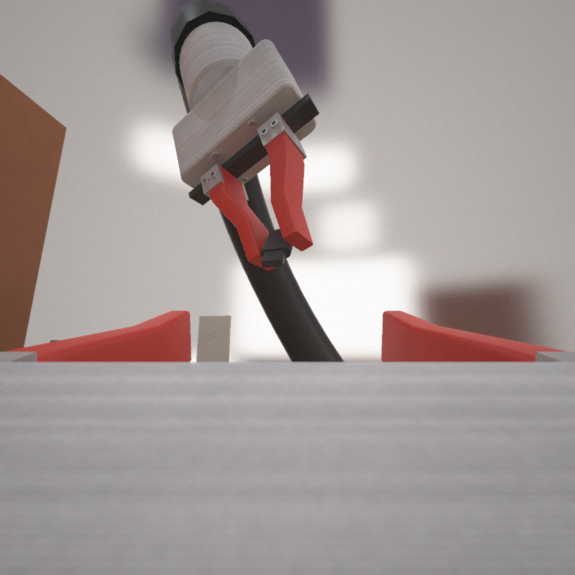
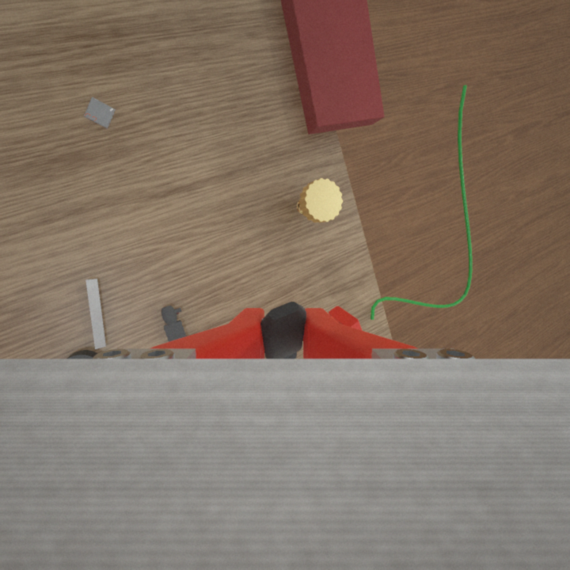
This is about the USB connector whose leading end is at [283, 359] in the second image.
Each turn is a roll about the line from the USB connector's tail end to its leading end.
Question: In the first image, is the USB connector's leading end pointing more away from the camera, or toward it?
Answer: toward
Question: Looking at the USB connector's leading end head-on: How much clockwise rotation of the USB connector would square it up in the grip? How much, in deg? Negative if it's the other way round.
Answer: -25.5
